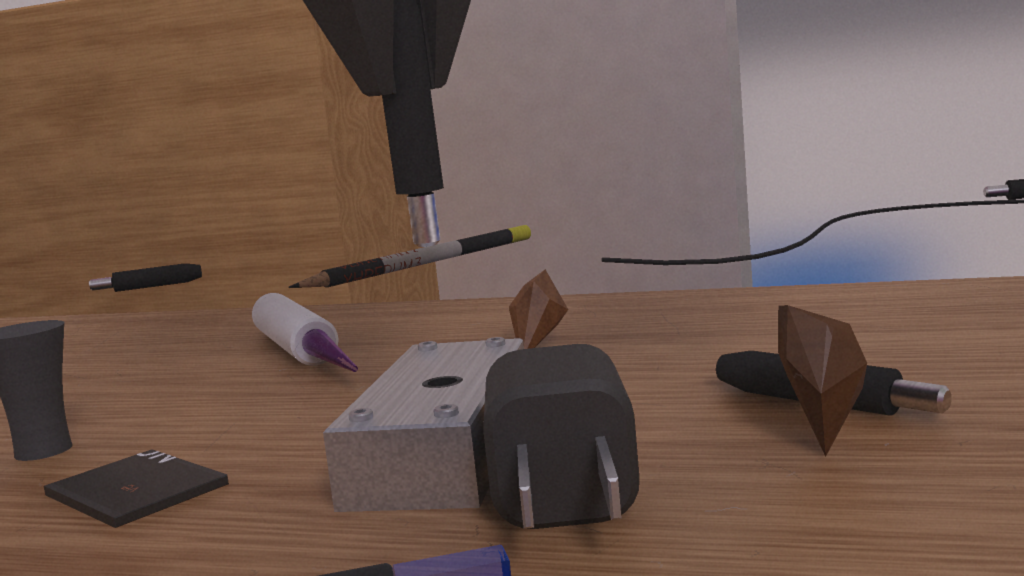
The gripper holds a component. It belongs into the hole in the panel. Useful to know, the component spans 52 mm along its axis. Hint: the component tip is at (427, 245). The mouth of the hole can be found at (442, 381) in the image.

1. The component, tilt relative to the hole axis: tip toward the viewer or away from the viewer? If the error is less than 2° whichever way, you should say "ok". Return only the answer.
ok
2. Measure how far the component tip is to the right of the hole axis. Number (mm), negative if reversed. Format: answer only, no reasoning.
0.3
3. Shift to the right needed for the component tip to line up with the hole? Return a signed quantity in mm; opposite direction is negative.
-0.3
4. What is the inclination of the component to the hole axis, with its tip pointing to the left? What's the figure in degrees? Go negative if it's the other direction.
-1
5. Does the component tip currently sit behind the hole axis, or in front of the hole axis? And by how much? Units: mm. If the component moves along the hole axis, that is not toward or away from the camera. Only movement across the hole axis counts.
2.8 mm behind
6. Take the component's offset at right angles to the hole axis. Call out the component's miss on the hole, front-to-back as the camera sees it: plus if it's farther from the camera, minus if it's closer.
+2.8 mm
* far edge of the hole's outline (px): (441, 378)
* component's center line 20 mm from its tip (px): (413, 145)
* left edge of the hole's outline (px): (427, 383)
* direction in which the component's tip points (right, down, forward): [0.12, 0.97, 0.20]
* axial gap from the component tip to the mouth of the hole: 27.7 mm
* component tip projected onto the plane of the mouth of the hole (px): (443, 378)
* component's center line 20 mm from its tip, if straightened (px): (415, 144)
